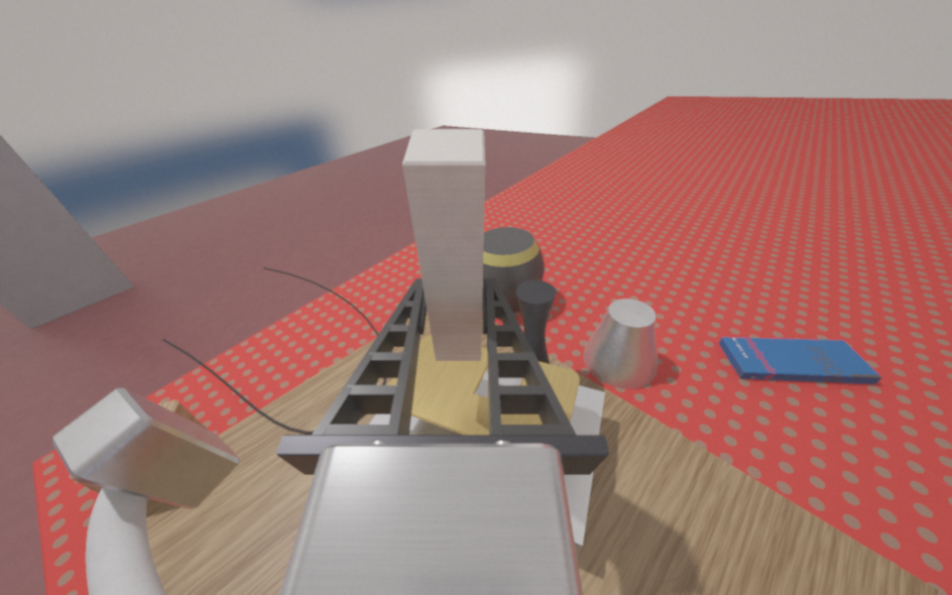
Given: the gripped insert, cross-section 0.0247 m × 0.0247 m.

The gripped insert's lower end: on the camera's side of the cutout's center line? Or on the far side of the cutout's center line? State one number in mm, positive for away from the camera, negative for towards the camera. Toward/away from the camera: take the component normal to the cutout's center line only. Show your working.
Tip at (459,342), cutout at (499,382)
Gap along the axis ≈ 44.2 mm
Pushed straight in, it lands at (466,390)
Its miss has a component of 3.8 px towards the camera
Scale that way ≈ 1.26 px/mm
Offset = 3.8 / 1.26 = 3.0 mm
Final answer: -3.0
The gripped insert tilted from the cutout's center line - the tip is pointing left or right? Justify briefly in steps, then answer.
Tip at (459,342)
50 mm back along its center line: (455,281)
If it were straight, that would be at (447,269)
The difference has a component of 7.3 px right
At about 2.13 px/mm, that's 7.3 / 2.13 = 3.4 mm
Its back end leans asin(3.4 / 50) = 4° that way, so its tip points left
Final answer: left
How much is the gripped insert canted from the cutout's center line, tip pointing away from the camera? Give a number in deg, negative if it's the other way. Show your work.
Tip at (459,342)
50 mm back along its center line: (455,281)
If it were straight, that would be at (447,269)
The difference has a component of 10.7 px towards the camera
At about 1.18 px/mm, that's 10.7 / 1.18 = 9.1 mm
Its back end leans asin(9.1 / 50) = 10° that way, so its tip points away from the camera
Final answer: 10
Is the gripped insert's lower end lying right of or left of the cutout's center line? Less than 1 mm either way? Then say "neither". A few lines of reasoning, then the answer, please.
Tip at (459,342), cutout at (499,382)
Gap along the axis ≈ 44.2 mm
Pushed straight in, it lands at (466,390)
Its miss has a component of 33.5 px left
Scale that way ≈ 1.52 px/mm
Offset = 33.5 / 1.52 = 22.0 mm
Final answer: left
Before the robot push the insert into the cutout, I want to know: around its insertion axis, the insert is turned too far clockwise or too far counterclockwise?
Too far counterclockwise
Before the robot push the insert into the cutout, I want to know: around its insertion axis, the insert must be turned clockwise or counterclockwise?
Clockwise
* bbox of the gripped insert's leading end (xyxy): [437, 326, 479, 360]
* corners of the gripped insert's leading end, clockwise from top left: (440,326), (479,326), (479,360), (437,360)
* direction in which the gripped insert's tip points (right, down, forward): [0.00, 0.67, 0.74]
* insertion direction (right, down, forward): [0.08, 0.79, 0.61]
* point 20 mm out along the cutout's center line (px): (498,362)
